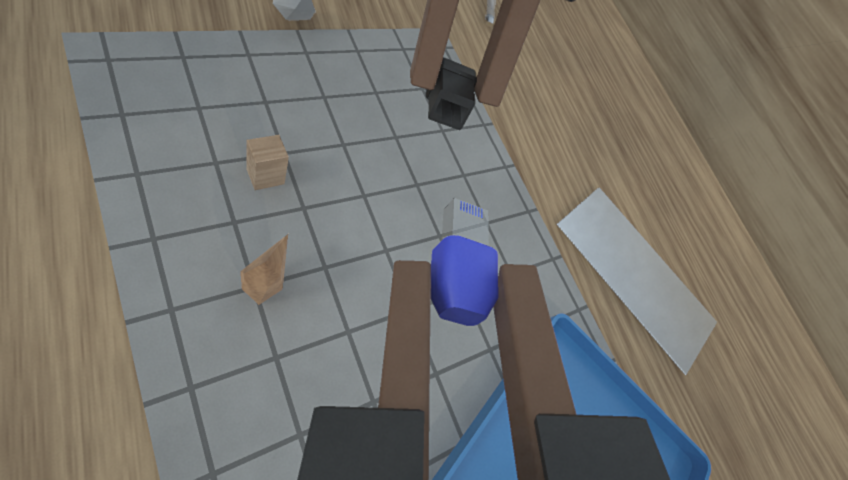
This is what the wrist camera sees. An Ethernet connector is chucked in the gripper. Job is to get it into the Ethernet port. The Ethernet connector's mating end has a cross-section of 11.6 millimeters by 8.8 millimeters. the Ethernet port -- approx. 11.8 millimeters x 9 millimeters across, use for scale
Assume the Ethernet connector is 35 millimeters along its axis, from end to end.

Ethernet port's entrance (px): x=451, y=110
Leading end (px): x=465, y=209
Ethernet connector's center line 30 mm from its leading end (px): x=463, y=299
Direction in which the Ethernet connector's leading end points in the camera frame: [0.08, -0.83, 0.56]
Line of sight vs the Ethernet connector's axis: 52°
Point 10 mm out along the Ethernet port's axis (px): x=451, y=125
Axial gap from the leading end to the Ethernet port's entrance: 59.6 mm
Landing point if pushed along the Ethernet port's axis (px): x=460, y=102
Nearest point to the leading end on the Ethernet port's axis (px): x=454, y=217
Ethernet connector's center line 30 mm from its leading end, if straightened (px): x=470, y=292
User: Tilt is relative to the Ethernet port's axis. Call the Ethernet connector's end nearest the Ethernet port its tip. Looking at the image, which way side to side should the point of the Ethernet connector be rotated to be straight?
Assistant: Left
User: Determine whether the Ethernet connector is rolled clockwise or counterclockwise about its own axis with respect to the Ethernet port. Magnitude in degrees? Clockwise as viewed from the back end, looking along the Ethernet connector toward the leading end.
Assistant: Clockwise, 5°
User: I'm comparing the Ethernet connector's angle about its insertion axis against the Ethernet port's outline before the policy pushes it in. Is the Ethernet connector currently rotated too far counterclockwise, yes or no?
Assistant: No.
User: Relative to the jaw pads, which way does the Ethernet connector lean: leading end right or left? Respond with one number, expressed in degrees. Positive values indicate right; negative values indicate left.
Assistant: +3
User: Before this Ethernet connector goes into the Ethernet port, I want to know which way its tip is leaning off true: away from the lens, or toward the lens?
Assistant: Toward the lens
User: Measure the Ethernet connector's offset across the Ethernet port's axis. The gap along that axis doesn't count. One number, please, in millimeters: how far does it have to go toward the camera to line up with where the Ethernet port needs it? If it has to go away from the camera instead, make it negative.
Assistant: -3.4 mm
